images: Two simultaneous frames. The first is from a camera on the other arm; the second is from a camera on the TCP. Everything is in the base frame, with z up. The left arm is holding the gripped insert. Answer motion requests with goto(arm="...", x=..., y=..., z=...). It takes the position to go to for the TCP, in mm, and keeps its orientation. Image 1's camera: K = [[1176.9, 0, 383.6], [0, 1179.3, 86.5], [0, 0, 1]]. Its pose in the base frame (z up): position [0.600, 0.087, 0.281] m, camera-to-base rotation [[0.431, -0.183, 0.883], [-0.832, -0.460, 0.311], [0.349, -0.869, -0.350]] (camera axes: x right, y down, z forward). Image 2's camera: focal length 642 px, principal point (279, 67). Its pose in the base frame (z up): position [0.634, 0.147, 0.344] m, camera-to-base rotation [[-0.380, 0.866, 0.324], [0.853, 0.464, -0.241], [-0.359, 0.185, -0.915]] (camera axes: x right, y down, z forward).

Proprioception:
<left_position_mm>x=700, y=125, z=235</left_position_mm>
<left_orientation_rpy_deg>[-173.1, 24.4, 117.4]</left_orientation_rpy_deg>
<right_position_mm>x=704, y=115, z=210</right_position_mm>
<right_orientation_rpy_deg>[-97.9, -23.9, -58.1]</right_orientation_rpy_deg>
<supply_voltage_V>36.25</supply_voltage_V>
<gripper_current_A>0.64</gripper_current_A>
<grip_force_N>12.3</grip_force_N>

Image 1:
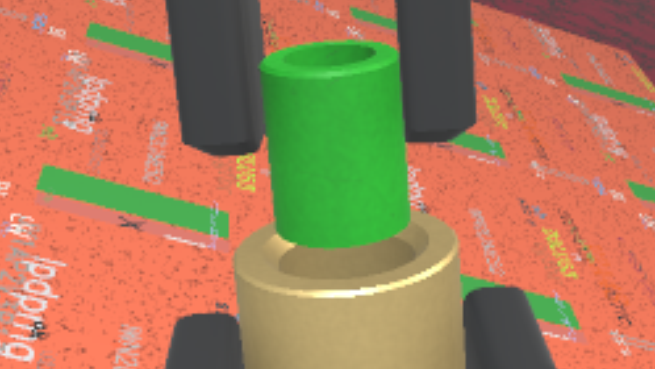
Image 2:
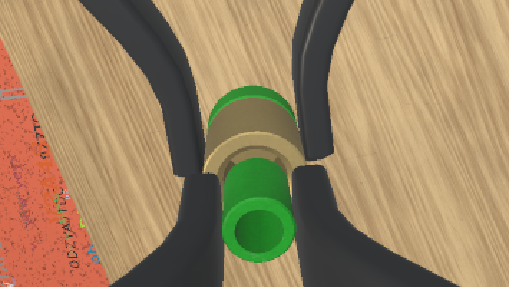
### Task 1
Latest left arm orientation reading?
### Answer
[-173.1, 24.4, 117.4]
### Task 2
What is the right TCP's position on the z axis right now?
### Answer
210
